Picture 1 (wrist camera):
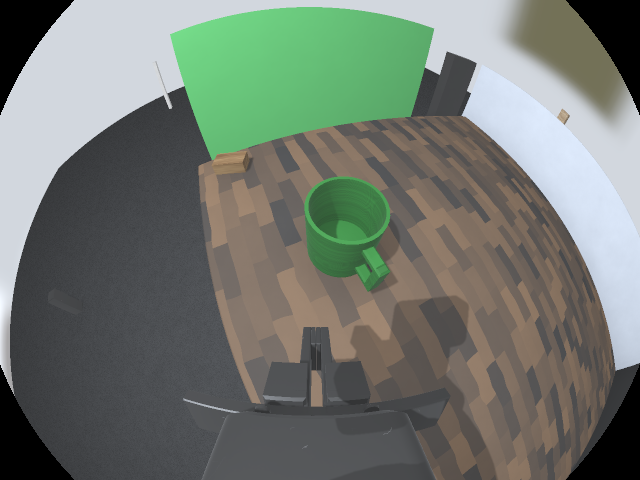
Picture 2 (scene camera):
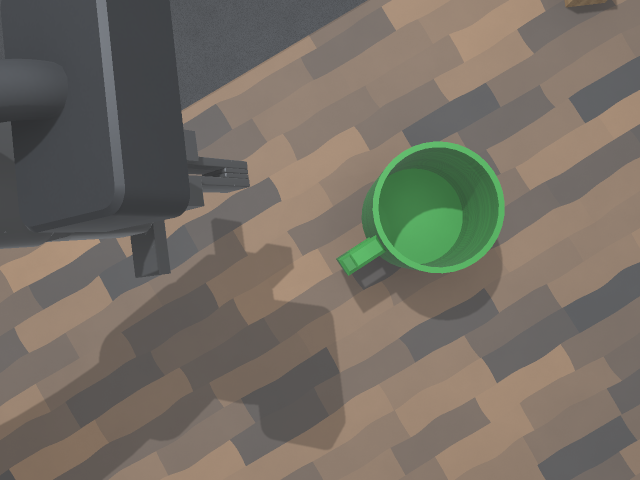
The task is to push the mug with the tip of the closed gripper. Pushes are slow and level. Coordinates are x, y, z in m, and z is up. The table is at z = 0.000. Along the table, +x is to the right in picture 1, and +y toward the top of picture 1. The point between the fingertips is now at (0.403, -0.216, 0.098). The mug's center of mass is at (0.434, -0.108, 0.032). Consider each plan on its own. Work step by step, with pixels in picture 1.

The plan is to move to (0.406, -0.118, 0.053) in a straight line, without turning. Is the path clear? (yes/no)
Path of the gripper's tip: (316, 340) to (319, 234)
Height above the table: 0.098 m to 0.053 m
After 0.080 m, a finger hits the mug at (327, 242).
Answer: no

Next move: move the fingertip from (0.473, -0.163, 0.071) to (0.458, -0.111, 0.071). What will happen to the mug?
Center of mass: (345, 236)
Path: (401, 271) to (376, 218)
Looking along the push, its line passes 0.022 m right of the center of mass.
Pushing on the right turns it counterclockwise.
Answer: It slides, and turns counterclockwise by about 25° (seen from above).

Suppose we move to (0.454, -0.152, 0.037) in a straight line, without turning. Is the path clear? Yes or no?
Path of the gripper's tip: (316, 340) to (369, 274)
Height above the table: 0.098 m to 0.037 m
After 0.085 m, a finger hits the mug at (371, 272).
Answer: No

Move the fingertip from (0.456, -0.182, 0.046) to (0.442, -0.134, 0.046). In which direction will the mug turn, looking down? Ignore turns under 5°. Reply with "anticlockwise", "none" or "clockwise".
Center of mass: (345, 236)
Path: (377, 302) to (357, 252)
Looking along the push, its line passes 0.001 m right of the center of mass.
That leaves almost no lever to turn it.
Answer: none
